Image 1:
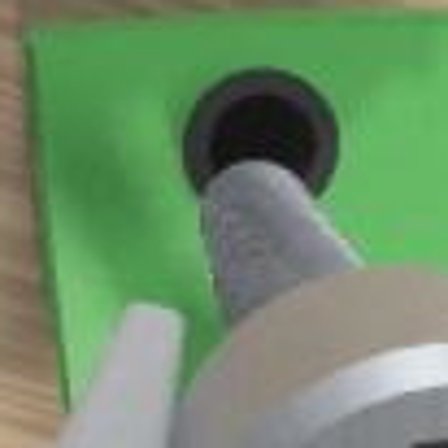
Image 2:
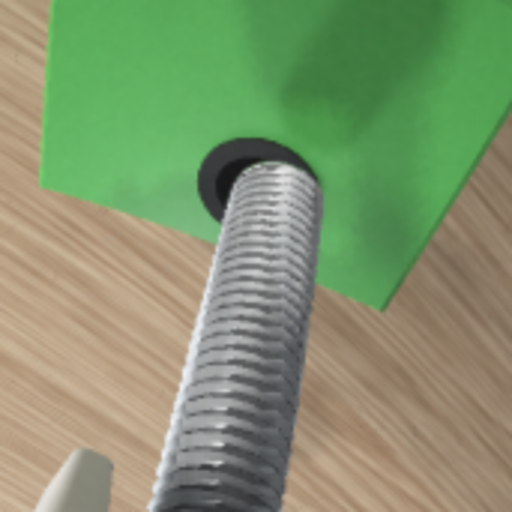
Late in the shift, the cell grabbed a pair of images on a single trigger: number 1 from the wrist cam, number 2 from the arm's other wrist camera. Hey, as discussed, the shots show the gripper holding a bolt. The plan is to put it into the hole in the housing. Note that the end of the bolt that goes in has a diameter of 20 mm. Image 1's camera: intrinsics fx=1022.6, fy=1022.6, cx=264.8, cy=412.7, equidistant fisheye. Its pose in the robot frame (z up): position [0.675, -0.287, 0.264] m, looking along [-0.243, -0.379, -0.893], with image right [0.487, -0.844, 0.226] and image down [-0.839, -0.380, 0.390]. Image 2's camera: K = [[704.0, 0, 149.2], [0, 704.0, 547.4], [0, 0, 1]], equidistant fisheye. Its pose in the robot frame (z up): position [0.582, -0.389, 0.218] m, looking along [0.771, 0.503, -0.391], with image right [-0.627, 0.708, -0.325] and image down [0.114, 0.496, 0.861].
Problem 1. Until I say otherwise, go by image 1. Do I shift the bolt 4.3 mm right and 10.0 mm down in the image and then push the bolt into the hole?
No. That move goes the wrong way. Swing the bolt's tail end 6° right, pivoting on its tip. Shift the bolt 4.3 mm right and 10.0 mm up in the image. Then push it straight in.

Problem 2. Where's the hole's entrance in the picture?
(263, 147)

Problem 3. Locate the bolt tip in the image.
(254, 214)

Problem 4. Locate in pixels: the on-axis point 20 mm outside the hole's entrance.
(290, 165)

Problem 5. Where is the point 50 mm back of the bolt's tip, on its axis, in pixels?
(298, 304)

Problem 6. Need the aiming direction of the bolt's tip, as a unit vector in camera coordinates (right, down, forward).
[-0.13, -0.41, 0.90]

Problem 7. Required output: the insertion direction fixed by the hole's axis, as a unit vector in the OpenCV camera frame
[-0.23, -0.39, 0.89]

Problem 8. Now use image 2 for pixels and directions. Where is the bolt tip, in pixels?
(278, 197)

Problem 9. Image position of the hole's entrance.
(257, 193)

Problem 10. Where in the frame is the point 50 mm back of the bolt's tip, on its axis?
(244, 370)

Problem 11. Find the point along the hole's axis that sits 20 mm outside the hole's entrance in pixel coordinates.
(236, 243)

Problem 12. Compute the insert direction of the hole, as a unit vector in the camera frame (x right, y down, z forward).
[0.32, -0.86, 0.39]

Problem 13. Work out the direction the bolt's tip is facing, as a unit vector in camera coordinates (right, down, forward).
[0.23, -0.89, 0.40]

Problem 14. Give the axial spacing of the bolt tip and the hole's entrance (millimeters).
11.8 mm

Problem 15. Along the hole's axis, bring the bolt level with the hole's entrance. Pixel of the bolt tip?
(288, 169)

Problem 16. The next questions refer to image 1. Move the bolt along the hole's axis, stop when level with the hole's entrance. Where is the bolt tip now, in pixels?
(240, 201)

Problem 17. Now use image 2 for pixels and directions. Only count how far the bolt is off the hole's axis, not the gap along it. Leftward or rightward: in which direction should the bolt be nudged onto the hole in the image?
Leftward

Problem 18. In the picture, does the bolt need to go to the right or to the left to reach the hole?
It needs to go to the left.
